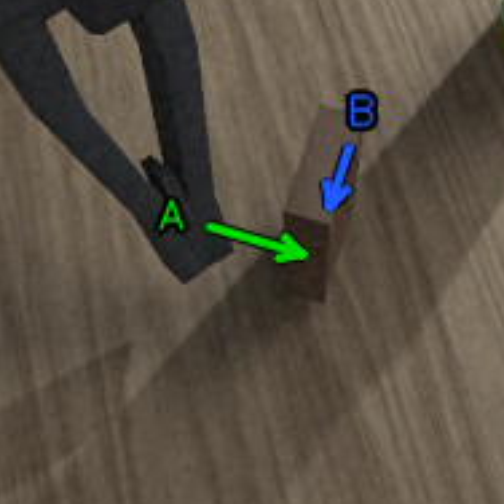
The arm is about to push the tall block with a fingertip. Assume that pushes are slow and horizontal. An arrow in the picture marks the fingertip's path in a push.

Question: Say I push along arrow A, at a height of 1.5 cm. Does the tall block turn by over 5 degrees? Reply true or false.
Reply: true
